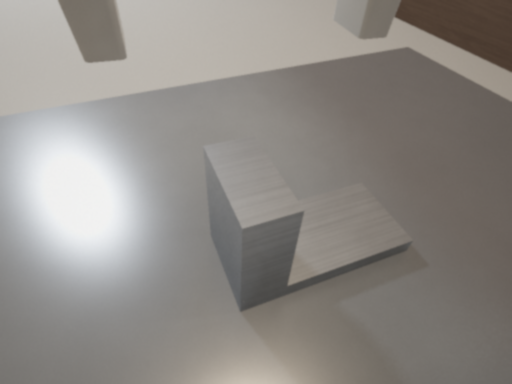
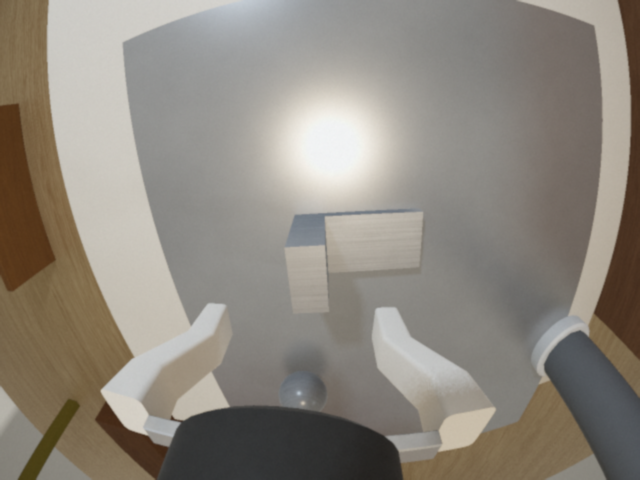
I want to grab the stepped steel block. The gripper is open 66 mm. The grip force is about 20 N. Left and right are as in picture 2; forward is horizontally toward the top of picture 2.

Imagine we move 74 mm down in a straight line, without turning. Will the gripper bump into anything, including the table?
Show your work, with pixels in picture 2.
Path of the gripper's tip: [300, 324] to [308, 254]
Height above the table: 110 mm to 37 mm
Nothing is in the way.
Answer: No
